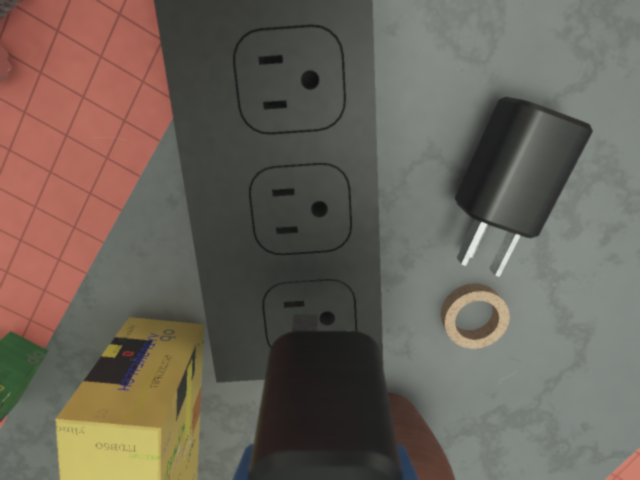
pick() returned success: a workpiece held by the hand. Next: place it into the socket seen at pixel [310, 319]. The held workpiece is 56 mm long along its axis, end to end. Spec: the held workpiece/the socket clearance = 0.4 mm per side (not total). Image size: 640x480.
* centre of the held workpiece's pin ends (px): (324, 336)
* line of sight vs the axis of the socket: 28.8°
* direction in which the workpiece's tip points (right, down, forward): [0.01, -0.37, 0.93]
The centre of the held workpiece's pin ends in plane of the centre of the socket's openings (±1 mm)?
no
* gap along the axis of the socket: 34.9 mm
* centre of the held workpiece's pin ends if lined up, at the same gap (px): (309, 379)
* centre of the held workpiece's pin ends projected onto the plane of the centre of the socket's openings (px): (322, 283)
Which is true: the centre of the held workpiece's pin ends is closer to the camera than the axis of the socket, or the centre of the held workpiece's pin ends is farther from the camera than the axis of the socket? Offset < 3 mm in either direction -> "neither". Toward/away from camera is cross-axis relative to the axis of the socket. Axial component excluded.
closer
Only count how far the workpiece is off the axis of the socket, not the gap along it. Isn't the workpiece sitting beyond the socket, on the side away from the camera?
No
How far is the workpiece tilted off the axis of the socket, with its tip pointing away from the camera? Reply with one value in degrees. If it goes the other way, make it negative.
-2.3
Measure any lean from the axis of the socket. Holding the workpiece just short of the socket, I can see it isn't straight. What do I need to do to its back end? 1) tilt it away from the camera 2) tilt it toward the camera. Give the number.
2
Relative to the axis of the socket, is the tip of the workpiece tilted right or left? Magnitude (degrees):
right, 1.1°
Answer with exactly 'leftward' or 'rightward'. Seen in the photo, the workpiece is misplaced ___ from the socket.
rightward
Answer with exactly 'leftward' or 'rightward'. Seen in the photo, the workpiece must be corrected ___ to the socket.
leftward
